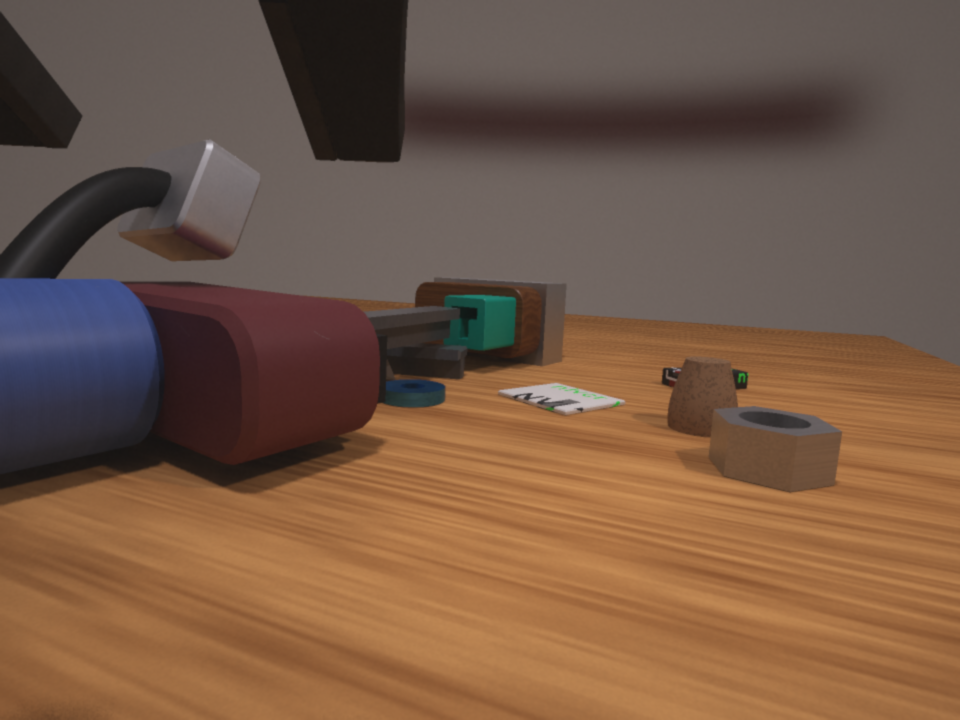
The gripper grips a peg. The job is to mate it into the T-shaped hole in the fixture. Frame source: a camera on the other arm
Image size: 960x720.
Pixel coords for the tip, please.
(447, 322)
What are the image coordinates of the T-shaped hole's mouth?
(463, 322)
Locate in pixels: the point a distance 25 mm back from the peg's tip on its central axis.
(423, 325)
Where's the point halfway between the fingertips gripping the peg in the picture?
(364, 337)
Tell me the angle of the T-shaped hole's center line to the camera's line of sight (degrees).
36.5
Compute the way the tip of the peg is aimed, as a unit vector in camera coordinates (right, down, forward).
[0.46, -0.13, 0.88]
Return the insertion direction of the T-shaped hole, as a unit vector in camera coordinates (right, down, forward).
[0.57, -0.11, 0.81]
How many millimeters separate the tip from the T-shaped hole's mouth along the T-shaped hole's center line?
8.6 mm
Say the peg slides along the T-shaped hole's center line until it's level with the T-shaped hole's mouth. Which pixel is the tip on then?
(456, 321)
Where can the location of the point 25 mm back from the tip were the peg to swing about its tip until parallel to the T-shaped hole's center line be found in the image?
(417, 324)
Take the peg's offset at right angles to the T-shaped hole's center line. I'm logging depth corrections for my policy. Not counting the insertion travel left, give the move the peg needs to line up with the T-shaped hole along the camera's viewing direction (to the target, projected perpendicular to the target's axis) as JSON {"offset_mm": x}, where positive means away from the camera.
{"offset_mm": -5.2}
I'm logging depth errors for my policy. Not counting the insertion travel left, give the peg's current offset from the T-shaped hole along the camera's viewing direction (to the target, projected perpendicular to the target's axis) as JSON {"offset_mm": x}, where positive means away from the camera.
{"offset_mm": 5.2}
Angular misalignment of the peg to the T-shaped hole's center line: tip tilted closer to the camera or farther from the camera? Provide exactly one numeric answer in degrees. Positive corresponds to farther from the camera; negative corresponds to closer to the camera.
7.5
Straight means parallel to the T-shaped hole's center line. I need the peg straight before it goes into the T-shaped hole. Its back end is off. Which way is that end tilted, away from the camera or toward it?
Toward the camera.
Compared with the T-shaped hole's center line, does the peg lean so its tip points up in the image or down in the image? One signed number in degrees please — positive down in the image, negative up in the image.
-1.3
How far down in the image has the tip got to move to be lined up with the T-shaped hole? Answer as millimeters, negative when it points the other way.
1.3
